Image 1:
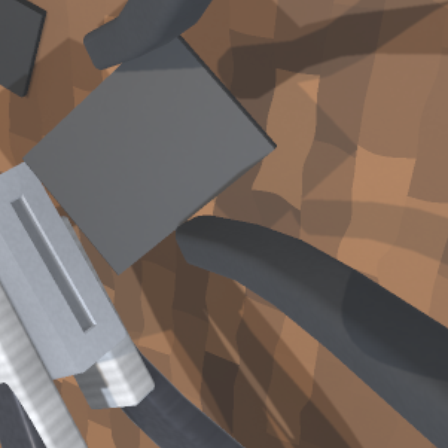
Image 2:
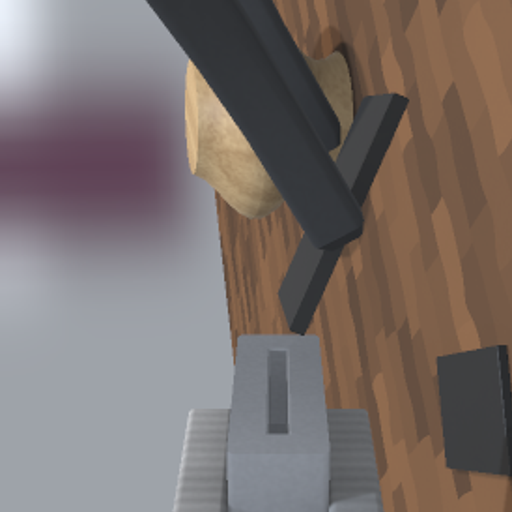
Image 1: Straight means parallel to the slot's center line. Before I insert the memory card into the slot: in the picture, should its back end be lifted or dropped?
Dropped
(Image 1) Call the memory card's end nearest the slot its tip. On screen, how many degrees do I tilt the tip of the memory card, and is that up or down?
14°, up
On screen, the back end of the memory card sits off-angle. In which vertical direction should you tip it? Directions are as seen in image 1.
Down
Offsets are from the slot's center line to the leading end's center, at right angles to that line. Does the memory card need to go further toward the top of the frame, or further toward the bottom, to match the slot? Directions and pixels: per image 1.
Further toward the bottom
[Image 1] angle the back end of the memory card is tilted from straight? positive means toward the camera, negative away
-23°
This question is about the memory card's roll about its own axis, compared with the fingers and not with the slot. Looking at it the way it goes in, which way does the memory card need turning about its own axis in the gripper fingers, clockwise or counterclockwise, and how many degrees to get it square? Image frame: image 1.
6° counterclockwise
